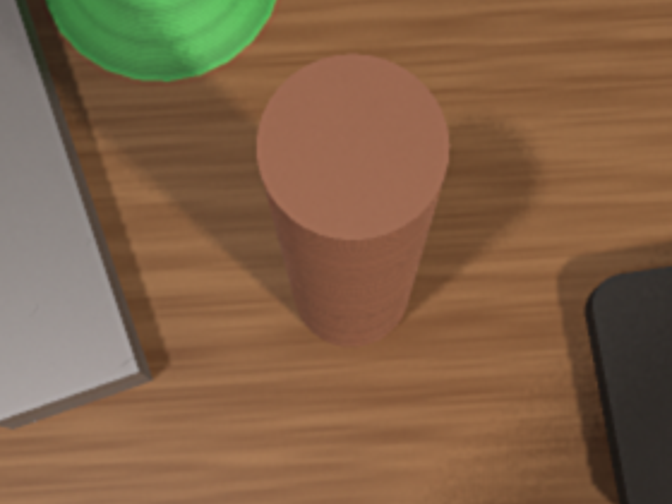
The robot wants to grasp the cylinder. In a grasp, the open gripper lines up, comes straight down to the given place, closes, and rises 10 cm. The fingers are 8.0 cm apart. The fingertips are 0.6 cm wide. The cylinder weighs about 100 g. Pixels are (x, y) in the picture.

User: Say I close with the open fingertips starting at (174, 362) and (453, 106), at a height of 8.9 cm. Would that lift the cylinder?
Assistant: Yes
